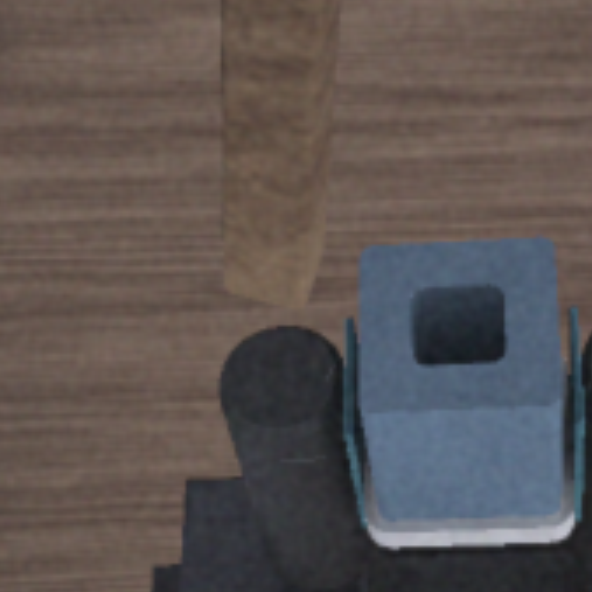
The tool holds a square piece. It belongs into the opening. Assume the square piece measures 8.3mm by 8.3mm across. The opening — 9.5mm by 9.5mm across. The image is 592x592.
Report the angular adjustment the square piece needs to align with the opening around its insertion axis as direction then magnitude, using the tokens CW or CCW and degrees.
CCW 14
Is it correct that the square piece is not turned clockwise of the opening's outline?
No
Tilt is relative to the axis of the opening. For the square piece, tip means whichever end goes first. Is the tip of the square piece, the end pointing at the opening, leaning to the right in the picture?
No
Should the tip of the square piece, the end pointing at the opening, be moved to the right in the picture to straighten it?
Yes
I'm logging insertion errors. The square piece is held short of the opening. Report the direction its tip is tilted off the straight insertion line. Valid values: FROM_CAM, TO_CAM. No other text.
FROM_CAM
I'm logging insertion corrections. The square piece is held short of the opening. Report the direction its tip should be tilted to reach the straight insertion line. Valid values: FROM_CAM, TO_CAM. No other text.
TO_CAM
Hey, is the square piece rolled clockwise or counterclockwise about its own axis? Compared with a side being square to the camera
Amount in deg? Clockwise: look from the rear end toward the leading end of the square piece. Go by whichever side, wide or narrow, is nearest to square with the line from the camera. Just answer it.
clockwise, 14°
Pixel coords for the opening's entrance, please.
(458, 323)
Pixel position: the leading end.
(274, 269)
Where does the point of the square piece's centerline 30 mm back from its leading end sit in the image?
(280, 68)
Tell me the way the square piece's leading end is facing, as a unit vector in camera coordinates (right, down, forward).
[-0.03, 0.45, 0.89]
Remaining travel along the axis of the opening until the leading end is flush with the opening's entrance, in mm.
12.1 mm
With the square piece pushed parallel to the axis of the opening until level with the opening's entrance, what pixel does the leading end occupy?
(289, 335)
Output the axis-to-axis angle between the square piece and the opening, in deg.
8°
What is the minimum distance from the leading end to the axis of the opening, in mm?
17.5 mm
